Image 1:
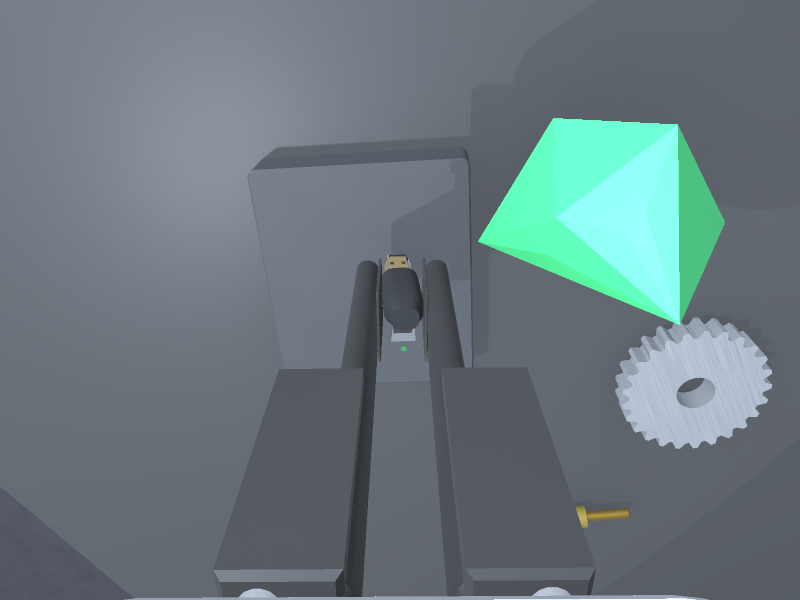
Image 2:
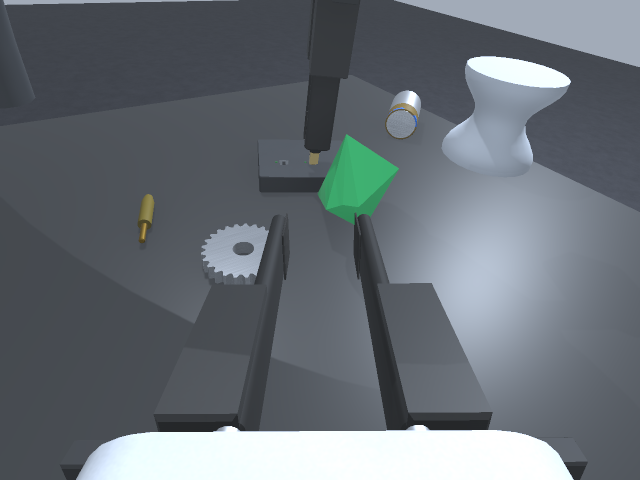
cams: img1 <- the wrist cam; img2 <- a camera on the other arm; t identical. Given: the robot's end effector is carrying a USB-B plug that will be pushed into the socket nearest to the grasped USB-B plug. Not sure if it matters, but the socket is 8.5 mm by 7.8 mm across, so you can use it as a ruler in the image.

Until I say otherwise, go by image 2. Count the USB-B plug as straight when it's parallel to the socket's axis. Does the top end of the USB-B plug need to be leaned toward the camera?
No
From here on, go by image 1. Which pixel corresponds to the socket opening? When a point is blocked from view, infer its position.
(397, 265)
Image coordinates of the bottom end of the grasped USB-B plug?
(396, 266)
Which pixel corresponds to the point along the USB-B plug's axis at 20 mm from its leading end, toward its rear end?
(401, 293)
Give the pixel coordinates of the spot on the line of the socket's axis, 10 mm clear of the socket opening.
(395, 279)
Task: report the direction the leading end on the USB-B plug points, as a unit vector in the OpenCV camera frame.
[-0.07, -0.43, 0.90]
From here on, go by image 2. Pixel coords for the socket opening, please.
(313, 162)
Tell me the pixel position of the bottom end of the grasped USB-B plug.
(313, 161)
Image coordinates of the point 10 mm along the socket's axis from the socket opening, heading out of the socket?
(314, 151)
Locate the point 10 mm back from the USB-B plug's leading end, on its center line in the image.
(314, 151)
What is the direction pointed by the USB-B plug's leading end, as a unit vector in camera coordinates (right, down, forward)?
[-0.13, 0.69, 0.71]
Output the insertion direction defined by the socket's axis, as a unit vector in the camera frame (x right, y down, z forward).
[-0.08, 0.77, 0.63]
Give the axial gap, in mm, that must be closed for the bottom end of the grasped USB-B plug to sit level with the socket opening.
0.6 mm
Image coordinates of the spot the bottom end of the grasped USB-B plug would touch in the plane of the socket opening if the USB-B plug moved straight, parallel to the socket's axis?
(313, 162)
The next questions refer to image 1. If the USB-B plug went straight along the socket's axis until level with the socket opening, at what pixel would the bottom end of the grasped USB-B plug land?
(396, 265)
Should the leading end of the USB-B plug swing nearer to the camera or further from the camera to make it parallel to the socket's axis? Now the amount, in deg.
3° nearer
